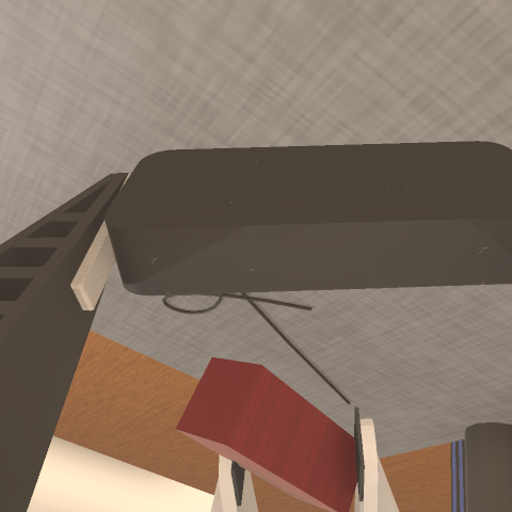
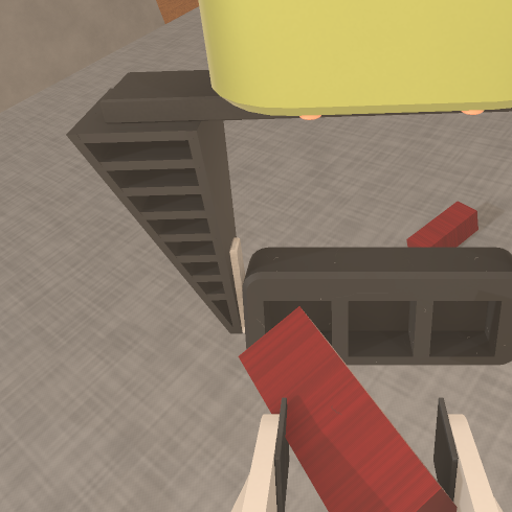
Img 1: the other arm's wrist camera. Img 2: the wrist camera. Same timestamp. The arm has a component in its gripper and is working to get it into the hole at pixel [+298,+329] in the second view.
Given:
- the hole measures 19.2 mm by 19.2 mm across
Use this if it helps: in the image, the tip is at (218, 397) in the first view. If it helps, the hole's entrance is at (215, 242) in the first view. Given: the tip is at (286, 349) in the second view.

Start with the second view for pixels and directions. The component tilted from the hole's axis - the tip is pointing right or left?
left
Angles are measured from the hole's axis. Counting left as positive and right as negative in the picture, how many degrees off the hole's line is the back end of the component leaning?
-31°
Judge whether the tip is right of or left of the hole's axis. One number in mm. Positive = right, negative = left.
-2.5
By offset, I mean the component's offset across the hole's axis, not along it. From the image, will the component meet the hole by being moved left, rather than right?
No
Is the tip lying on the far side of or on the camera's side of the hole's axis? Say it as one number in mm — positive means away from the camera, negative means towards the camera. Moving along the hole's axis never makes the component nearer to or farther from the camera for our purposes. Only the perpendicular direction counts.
-15.9
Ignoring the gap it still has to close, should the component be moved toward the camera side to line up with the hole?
No
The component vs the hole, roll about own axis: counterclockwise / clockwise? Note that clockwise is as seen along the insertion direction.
counterclockwise
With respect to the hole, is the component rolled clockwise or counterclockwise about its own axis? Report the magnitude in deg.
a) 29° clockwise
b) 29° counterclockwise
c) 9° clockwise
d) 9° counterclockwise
b
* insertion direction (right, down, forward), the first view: [-0.02, -0.87, -0.50]
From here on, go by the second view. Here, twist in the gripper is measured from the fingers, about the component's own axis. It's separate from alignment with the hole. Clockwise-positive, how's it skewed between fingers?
-26°
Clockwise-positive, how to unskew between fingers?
+26°
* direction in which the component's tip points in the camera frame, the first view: [-0.52, -0.65, -0.55]
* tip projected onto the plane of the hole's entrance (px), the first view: (198, 291)
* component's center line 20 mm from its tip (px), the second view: (329, 413)
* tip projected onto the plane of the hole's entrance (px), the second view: (294, 281)
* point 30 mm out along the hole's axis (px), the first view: (230, 341)
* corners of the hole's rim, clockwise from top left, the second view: (263, 301), (331, 301), (331, 356), (266, 356)
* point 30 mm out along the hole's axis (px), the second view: (290, 404)
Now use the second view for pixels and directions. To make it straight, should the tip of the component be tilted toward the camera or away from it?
The tip should be tilted 5° away from the camera.
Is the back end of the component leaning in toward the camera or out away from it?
away
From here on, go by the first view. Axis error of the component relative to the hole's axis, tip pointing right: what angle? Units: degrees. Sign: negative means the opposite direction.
-32
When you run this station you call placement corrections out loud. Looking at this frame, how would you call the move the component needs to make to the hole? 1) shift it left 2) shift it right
2
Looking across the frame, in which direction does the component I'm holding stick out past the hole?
To the left.
